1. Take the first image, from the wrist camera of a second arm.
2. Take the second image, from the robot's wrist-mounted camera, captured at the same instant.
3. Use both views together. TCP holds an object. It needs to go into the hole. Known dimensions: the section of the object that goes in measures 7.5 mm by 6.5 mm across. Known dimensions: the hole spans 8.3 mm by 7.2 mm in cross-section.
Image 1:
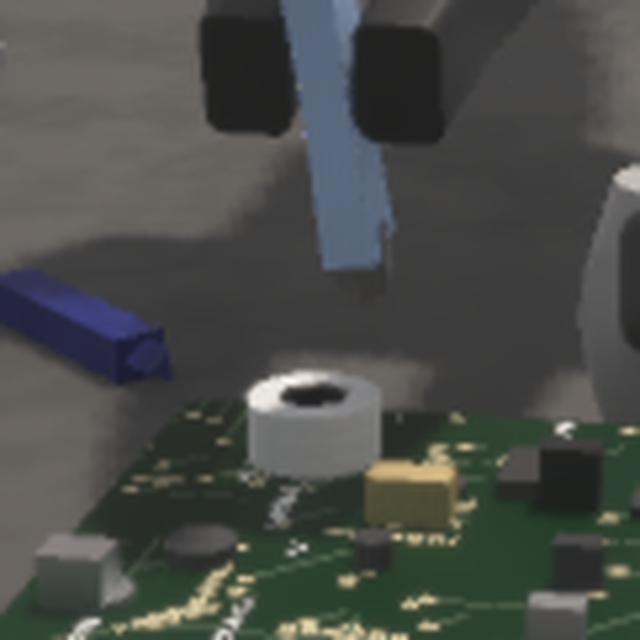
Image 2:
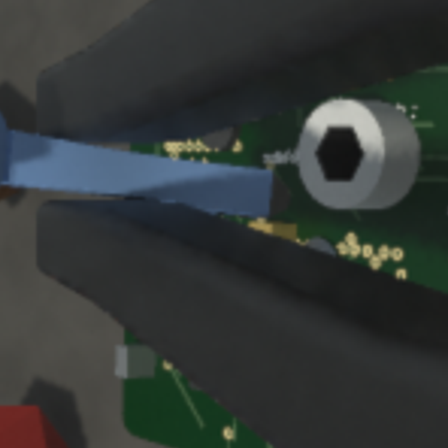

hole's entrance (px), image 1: (313, 394)
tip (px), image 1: (367, 299)
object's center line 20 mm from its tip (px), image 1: (341, 137)
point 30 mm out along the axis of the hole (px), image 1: (306, 144)
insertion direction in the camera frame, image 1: [0.01, 0.92, 0.38]
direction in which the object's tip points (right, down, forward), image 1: [0.13, 0.87, 0.47]
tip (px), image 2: (283, 198)
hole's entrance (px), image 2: (339, 153)
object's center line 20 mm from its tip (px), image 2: (160, 180)
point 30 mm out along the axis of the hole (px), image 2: (177, 146)
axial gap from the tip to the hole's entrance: 0.0117 m
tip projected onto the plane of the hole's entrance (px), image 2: (342, 199)
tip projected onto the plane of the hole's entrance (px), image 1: (369, 395)
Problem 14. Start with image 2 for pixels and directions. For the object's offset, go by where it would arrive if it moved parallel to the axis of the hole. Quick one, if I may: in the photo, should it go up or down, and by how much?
Up, 6.4 mm
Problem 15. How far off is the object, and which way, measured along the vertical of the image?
6.4 mm toward the bottom
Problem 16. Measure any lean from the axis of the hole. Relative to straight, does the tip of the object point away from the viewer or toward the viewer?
toward
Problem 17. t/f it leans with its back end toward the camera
false
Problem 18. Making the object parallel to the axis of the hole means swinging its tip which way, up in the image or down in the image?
up
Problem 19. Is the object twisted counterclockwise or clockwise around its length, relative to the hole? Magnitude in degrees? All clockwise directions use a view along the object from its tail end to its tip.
1 deg counterclockwise
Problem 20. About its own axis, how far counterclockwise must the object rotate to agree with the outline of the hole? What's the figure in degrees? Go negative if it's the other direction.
-1
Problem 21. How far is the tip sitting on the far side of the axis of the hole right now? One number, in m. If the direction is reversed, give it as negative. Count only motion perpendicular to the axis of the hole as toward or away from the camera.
-0.0009
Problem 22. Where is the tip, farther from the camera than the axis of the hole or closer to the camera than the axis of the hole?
closer
